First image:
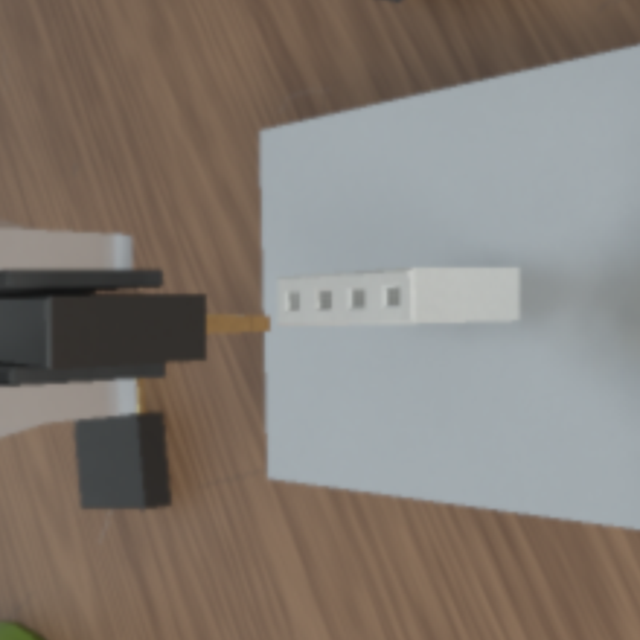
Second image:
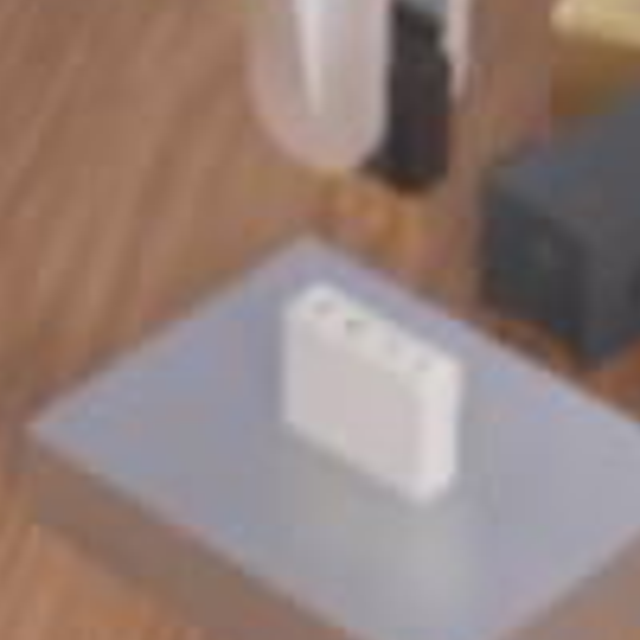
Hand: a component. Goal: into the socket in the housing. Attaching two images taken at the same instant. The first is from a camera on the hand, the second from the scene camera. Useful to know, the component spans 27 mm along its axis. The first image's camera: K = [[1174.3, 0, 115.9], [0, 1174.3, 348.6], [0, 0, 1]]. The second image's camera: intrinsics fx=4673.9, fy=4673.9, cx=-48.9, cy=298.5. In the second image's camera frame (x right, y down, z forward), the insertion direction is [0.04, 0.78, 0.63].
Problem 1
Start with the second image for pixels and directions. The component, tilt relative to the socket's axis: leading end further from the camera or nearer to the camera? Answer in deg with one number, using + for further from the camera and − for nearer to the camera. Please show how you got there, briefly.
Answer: If it were straight, the component would be seen about 52° from end-on
It's seen about 51° from end-on
Its tail end leans 52 - 51 = 1° nearer to the camera, so its leading end points further from the camera
Final answer: 1
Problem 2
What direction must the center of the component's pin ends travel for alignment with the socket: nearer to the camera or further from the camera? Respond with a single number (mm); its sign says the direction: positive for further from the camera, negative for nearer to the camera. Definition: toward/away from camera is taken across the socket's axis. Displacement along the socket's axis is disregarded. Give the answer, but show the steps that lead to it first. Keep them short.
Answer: The second image: leading end at (359, 217), socket at (370, 332)
The first image: leading end at (215, 321), socket at (339, 298)
Let g be the gap along the axis, d the offset away from the second image's camera, and s the offset to the right in the second image
s ≈ -1.5 mm
In the second image it looks 12.8 mm out along the axis: 0.77 g + 0.64 d = 12.8
In the first image it looks 2.1 mm across the axis (down is positive): -0.74 d - 0.68 s = 2.1
Solving: g = 17.8 mm, d = -1.5 mm
Final answer: 1.5
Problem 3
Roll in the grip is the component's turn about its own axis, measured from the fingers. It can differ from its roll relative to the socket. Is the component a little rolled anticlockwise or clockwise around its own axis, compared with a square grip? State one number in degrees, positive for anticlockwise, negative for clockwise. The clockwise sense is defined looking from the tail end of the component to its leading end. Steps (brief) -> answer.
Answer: Across its leading end, its midline runs from (305, 184) to (413, 251)
Square in the fingers, that would run from (303, 186) to (415, 250)
So it's rolled about 3° clockwise
Final answer: -3
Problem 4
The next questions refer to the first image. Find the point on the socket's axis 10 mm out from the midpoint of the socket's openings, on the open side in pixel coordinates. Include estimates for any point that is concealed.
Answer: (272, 299)
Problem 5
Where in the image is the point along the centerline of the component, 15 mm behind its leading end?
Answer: (95, 325)
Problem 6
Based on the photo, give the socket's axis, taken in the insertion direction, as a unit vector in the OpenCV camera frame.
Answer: [0.82, -0.03, 0.57]
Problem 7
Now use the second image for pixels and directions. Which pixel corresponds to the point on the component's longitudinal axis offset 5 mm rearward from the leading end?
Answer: (359, 182)
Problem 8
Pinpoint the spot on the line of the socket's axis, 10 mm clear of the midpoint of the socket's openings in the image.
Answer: (371, 264)
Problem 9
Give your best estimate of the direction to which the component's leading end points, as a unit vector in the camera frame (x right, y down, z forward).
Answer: [0.04, 0.77, 0.64]
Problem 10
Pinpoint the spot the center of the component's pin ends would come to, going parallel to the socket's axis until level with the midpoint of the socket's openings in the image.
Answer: (357, 340)
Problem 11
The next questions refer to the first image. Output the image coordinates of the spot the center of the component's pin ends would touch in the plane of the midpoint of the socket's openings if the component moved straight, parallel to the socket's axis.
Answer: (339, 317)
